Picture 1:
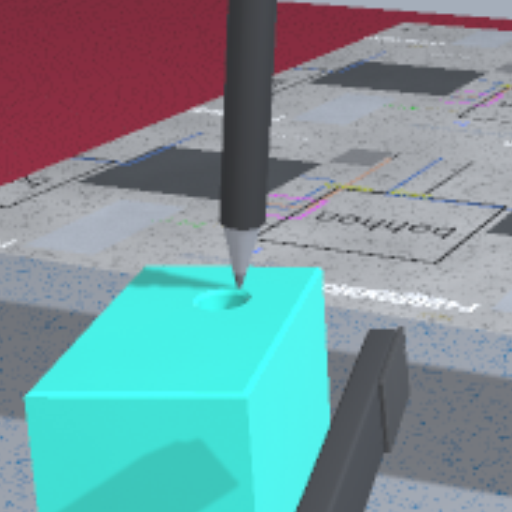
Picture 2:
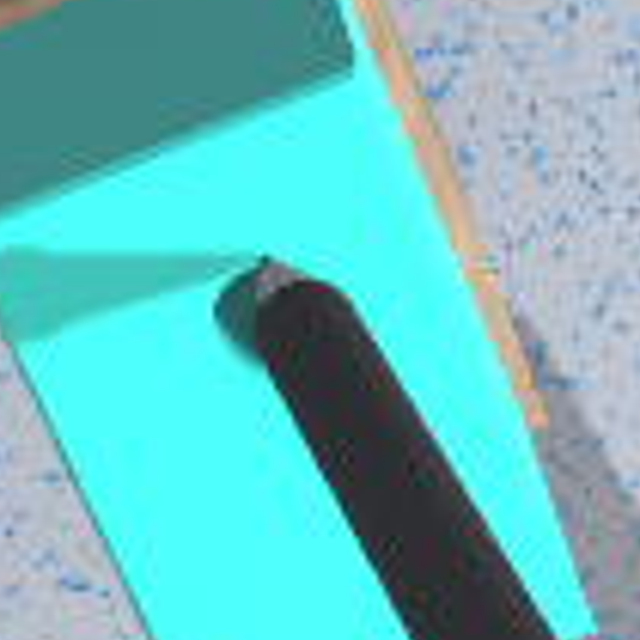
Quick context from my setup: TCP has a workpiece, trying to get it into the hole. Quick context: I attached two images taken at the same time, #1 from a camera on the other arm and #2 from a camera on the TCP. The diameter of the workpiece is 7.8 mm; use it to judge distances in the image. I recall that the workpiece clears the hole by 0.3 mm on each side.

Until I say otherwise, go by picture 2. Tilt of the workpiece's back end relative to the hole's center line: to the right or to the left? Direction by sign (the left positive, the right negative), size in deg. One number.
-8
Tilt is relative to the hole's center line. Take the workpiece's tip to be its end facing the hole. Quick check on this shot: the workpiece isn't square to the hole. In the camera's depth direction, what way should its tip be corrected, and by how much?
Away from the camera, 2°
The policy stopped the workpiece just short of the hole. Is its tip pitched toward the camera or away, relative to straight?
Its tip is pitched toward the camera.
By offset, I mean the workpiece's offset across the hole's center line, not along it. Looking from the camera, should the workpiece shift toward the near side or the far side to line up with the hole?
Far side
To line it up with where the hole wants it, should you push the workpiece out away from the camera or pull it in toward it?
Push out
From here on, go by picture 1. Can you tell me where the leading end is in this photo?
(239, 287)
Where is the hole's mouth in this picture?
(222, 299)
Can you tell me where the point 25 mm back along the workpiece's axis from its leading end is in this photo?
(245, 156)
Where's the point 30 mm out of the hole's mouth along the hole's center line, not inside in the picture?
(209, 132)
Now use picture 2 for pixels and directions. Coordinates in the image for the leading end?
(265, 259)
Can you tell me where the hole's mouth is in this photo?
(267, 320)
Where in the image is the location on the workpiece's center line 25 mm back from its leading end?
(344, 397)
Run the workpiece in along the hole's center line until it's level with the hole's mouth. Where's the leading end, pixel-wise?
(264, 258)
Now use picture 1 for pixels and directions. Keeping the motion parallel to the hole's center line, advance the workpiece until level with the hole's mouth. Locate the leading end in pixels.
(239, 288)
